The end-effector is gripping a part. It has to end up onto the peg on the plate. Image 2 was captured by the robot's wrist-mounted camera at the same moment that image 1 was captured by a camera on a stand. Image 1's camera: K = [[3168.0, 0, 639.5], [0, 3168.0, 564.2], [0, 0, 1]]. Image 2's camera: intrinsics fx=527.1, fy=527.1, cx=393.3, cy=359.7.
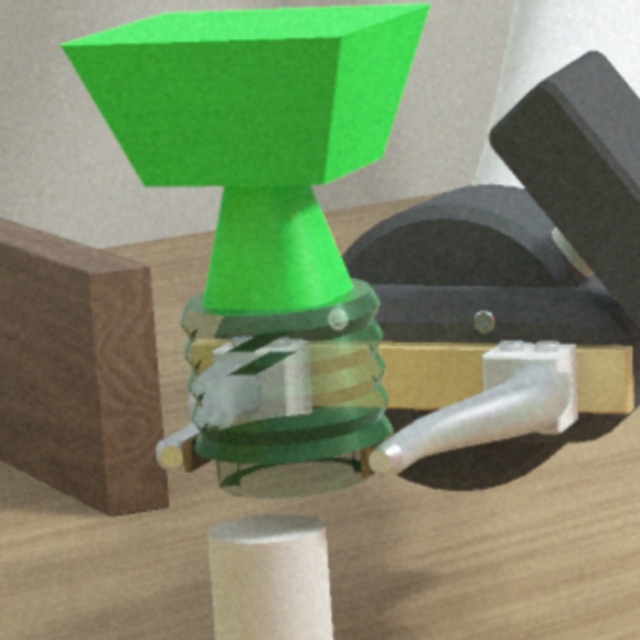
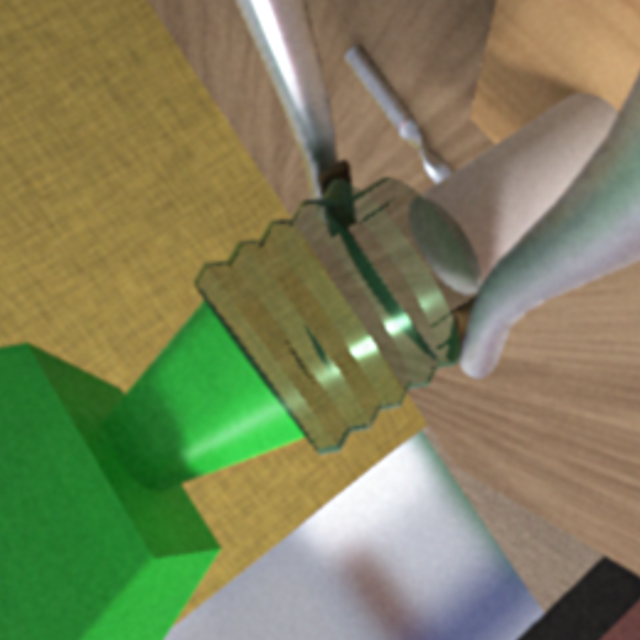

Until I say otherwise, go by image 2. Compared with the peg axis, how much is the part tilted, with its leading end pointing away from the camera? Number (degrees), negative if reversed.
-2.7

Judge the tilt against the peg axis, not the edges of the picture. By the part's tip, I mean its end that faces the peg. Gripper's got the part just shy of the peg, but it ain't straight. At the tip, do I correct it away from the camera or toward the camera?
Away

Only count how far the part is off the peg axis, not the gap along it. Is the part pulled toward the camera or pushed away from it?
pulled

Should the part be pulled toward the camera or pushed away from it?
pushed
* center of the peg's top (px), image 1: [266, 528]
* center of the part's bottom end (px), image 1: [297, 477]
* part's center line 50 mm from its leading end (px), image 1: [270, 229]
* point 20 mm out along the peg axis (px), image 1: [259, 429]
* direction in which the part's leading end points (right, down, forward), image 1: [0.07, 0.96, 0.29]
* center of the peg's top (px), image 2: [443, 247]
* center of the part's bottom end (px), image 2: [426, 254]
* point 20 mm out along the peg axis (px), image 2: [366, 301]
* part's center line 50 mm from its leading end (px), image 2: [192, 415]
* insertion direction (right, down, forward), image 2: [0.78, -0.58, 0.23]
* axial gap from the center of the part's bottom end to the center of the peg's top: 8.2 mm
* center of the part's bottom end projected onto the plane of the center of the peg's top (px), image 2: [459, 231]
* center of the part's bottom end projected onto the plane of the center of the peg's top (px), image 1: [300, 517]

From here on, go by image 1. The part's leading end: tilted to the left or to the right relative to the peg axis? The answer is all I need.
right

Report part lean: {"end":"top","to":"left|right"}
{"end":"top","to":"left"}

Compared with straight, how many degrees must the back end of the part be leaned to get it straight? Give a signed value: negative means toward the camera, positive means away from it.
+1.7°

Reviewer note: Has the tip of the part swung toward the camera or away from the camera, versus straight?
The tip has swung 1.7° away from the camera.
